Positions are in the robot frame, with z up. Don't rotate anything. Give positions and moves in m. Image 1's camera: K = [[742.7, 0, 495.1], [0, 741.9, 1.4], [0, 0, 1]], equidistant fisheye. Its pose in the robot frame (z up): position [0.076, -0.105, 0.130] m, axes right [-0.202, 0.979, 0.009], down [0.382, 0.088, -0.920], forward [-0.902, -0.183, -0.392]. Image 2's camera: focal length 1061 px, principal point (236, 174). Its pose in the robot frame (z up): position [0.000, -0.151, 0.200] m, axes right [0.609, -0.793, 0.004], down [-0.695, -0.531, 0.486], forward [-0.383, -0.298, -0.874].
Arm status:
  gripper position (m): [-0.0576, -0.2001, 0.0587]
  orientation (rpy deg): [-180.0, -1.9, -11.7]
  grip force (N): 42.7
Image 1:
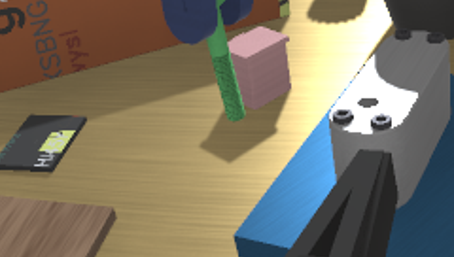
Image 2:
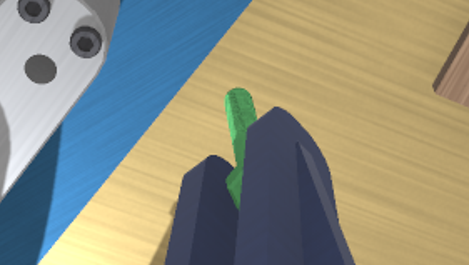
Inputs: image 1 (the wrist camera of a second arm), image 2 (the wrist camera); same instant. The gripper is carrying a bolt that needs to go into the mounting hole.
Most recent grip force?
42.7 N

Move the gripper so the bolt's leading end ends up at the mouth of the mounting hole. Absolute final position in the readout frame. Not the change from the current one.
[-0.0736, -0.1698, 0.0583]

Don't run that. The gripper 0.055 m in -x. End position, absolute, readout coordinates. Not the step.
[-0.1126, -0.2001, 0.0587]
